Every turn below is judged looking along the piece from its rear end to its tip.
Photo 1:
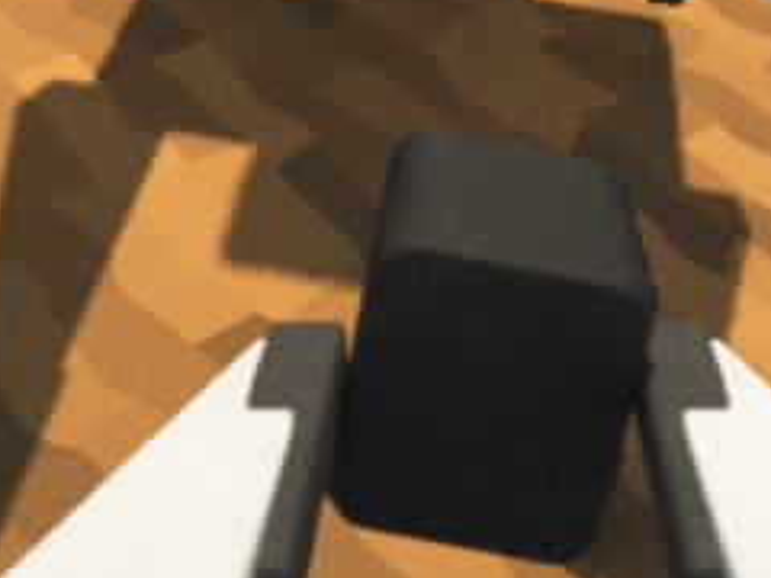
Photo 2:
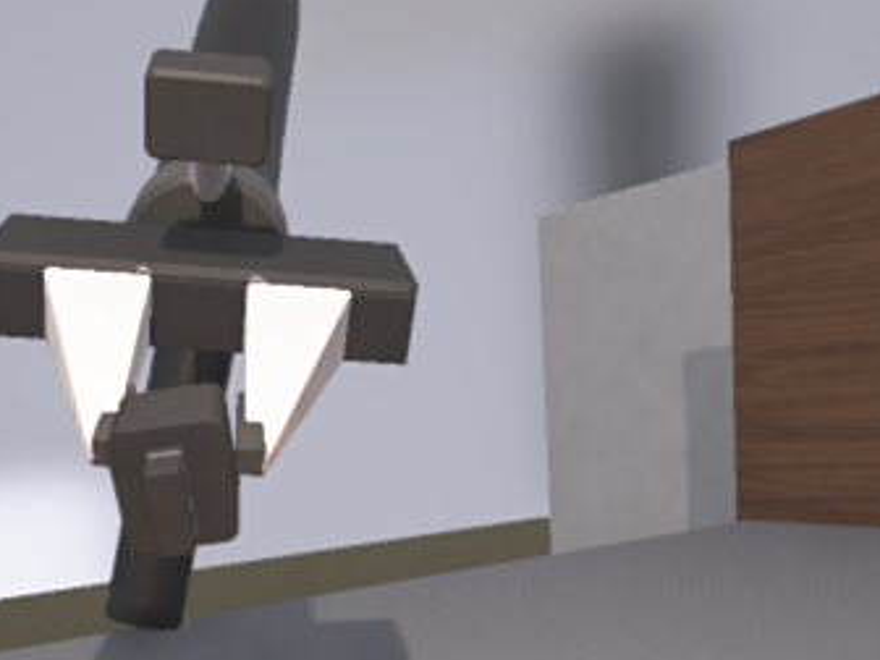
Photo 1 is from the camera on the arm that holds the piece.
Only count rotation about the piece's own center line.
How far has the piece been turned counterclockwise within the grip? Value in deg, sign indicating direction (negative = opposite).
-12
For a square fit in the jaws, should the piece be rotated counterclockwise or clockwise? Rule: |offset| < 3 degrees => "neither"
Counterclockwise
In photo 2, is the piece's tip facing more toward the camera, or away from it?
Toward
